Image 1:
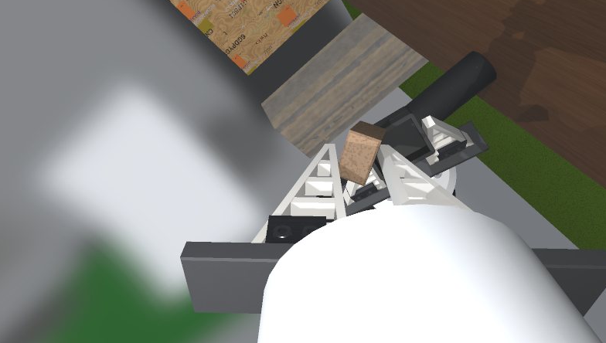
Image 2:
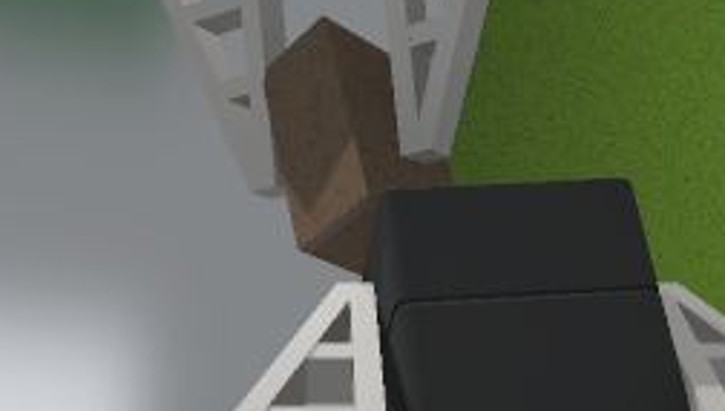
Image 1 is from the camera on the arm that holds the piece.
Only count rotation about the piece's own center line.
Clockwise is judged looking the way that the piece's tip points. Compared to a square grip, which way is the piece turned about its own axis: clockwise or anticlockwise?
Clockwise
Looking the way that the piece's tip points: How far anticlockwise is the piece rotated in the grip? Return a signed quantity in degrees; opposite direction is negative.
-16
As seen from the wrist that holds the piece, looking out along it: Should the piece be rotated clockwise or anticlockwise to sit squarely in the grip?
Anticlockwise
